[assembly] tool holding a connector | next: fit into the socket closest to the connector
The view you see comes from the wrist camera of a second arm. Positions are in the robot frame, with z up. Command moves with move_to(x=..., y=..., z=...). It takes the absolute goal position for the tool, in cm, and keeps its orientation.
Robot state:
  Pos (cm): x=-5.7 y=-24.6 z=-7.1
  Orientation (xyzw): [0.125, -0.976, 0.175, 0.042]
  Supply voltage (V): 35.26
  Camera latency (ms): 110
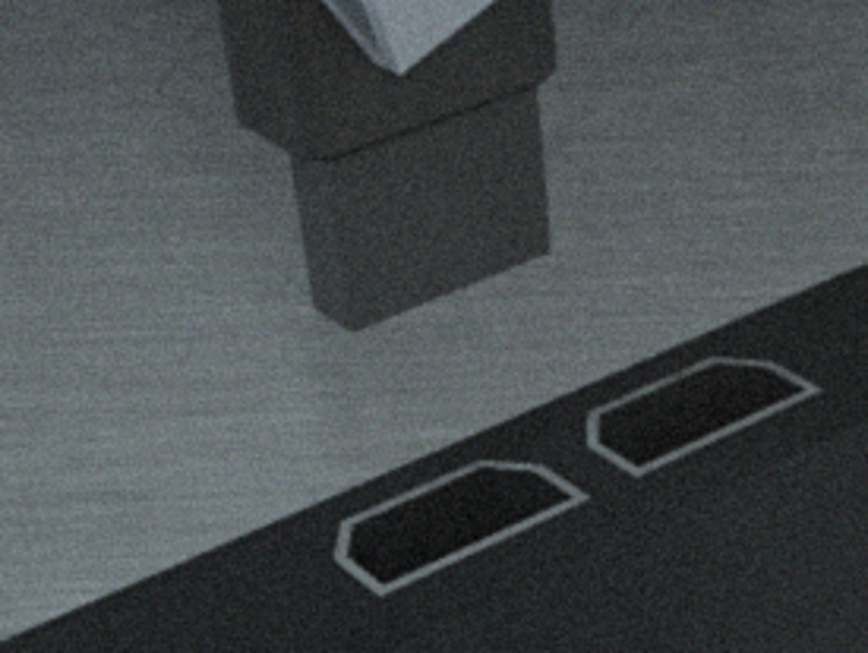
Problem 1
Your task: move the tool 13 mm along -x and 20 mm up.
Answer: move_to(x=-7.0, y=-24.6, z=-5.1)
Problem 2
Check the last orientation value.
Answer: [0.125, -0.976, 0.175, 0.042]
